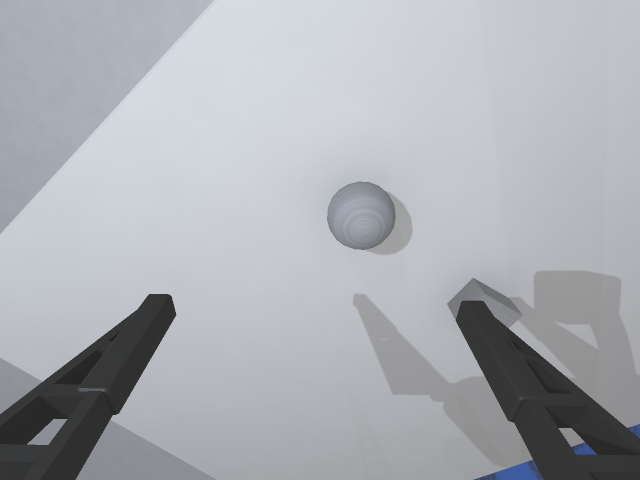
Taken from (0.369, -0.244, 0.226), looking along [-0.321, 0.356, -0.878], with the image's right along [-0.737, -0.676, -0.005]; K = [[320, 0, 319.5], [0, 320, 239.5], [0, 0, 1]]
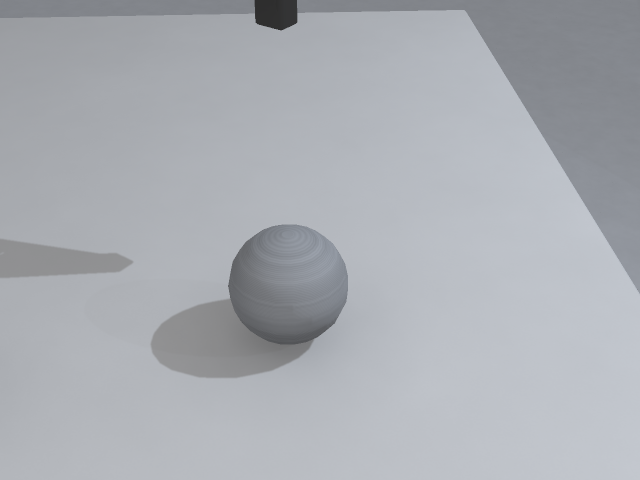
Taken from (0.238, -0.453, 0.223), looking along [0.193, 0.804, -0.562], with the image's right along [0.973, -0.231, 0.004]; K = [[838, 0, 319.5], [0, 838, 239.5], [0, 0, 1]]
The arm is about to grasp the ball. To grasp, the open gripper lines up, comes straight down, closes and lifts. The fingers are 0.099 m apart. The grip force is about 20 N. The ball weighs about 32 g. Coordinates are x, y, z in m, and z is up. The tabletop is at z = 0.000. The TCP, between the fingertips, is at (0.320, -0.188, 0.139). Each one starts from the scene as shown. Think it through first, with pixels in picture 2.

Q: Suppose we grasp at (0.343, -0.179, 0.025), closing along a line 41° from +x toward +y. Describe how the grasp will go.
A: Open fingertips: (346, 299) and (466, 190)
Their height above the table: 0.025 m
Way in: a finger hits the ball at (333, 275).
Answer: A finger hits the ball on the way in.

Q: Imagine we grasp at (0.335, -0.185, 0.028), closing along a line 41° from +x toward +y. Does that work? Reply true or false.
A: Open fingertips: (329, 307) and (455, 195)
Their height above the table: 0.028 m
Way in: a finger hits the ball at (317, 293).
Answer: false
